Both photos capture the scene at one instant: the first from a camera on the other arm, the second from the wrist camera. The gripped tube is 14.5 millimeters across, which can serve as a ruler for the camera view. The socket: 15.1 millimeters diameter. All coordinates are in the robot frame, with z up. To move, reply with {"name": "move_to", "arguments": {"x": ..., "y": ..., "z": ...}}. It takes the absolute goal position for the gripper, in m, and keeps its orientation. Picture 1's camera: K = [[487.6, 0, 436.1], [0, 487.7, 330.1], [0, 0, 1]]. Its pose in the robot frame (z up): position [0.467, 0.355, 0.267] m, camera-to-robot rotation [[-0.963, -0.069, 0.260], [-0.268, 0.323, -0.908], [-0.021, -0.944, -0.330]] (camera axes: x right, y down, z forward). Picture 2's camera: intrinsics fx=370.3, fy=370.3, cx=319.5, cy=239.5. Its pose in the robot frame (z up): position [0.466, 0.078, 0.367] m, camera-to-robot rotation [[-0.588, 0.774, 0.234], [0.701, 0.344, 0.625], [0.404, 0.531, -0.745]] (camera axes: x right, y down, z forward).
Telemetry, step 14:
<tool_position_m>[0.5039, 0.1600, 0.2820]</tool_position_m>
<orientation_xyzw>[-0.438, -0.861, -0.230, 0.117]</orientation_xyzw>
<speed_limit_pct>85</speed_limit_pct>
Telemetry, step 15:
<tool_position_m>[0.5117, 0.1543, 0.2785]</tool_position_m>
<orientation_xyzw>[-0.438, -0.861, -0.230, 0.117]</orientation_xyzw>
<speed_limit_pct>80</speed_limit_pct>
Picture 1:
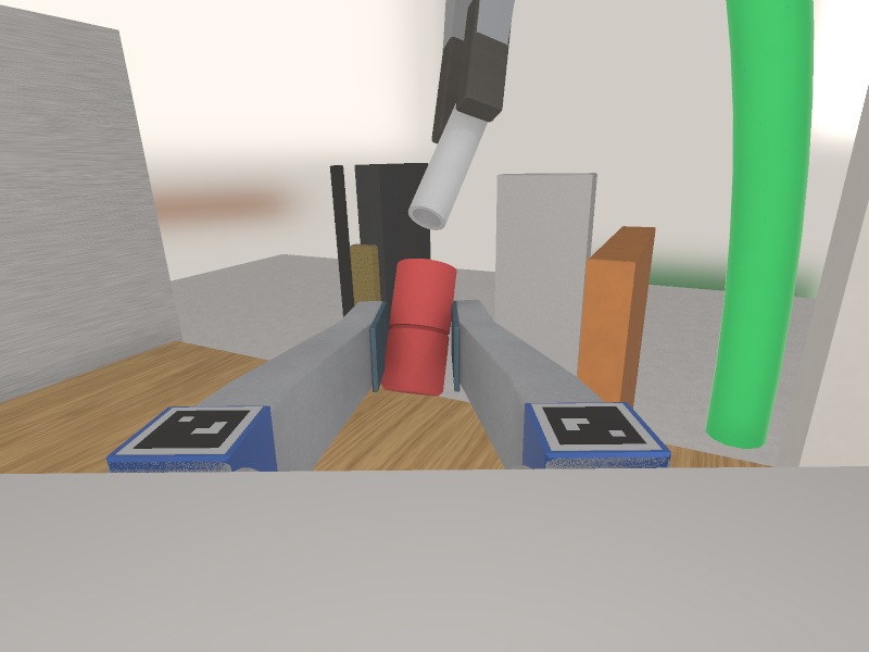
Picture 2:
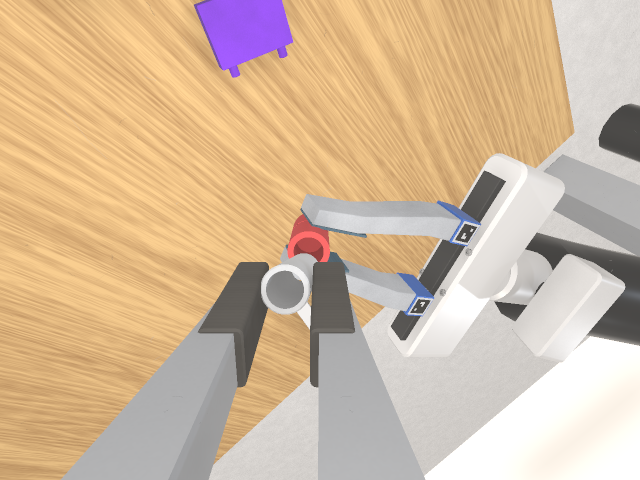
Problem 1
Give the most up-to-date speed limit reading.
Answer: 80%
